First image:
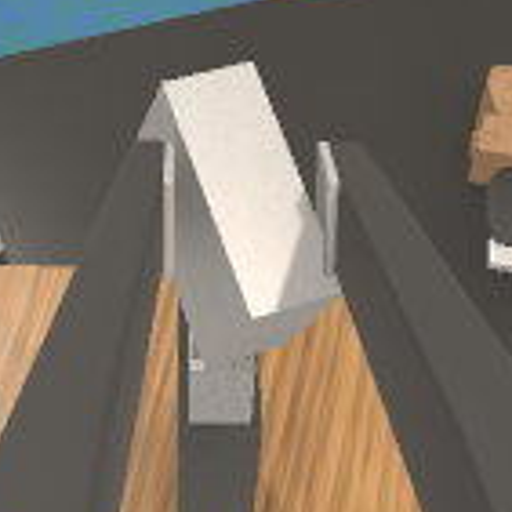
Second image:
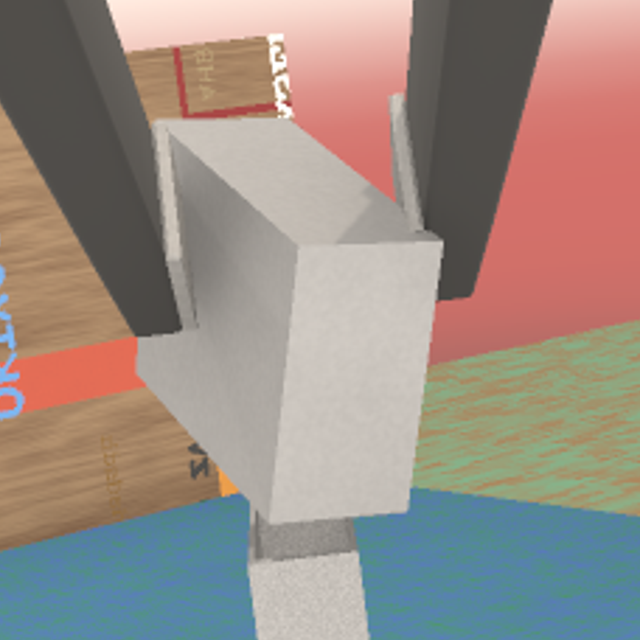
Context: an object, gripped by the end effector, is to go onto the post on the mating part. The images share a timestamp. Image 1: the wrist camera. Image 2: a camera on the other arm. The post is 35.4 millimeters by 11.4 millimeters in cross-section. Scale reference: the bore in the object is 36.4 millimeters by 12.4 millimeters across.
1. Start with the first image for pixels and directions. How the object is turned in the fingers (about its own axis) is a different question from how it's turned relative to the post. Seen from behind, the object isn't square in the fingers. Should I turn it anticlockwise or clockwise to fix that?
clockwise
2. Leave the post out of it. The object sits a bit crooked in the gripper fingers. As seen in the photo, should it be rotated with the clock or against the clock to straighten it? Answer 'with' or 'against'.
with
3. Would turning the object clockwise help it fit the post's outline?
Yes.
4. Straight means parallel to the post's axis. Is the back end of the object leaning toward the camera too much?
Yes
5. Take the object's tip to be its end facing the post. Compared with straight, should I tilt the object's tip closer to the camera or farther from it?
Closer to the camera.
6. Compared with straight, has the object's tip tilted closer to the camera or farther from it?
Farther from the camera.
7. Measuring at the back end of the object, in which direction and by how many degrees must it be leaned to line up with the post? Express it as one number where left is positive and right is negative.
+13°
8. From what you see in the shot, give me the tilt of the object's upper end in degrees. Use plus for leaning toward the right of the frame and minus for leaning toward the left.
13°
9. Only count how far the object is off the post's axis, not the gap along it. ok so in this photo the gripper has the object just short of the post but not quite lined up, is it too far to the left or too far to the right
too far to the left
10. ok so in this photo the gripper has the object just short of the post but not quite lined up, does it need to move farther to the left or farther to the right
farther to the right
